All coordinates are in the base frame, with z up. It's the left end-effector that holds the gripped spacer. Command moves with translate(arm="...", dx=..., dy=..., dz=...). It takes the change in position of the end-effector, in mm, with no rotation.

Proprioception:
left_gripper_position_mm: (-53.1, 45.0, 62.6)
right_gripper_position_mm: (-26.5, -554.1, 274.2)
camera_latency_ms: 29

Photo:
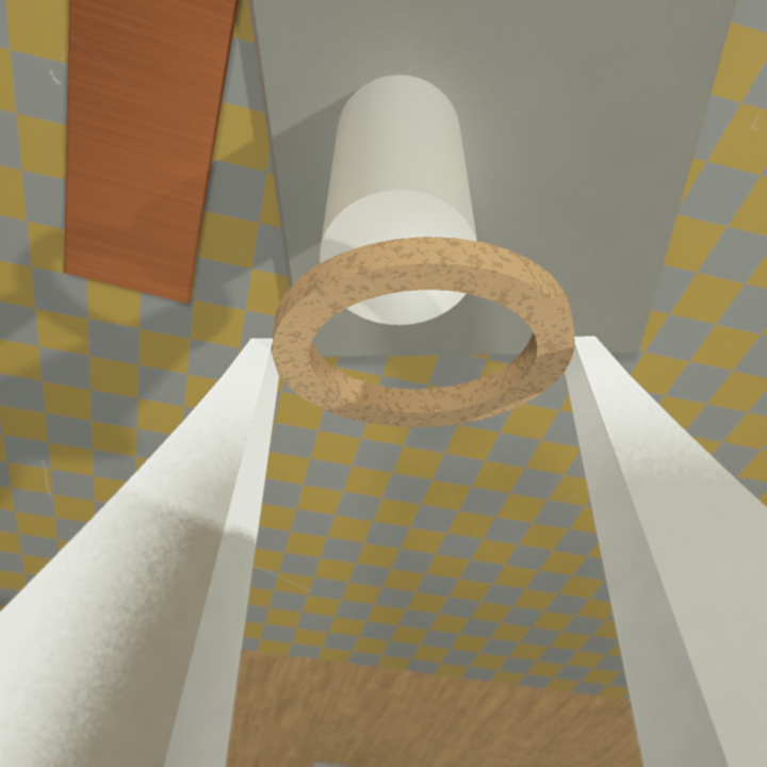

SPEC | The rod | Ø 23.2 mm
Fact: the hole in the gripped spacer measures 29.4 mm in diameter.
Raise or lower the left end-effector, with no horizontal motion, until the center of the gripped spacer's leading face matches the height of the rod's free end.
translate(arm="left", dx=0.0, dy=0.0, dz=-14.9)
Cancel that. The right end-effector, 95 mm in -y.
translate(arm="right", dx=0.0, dy=-95.0, dz=0.0)
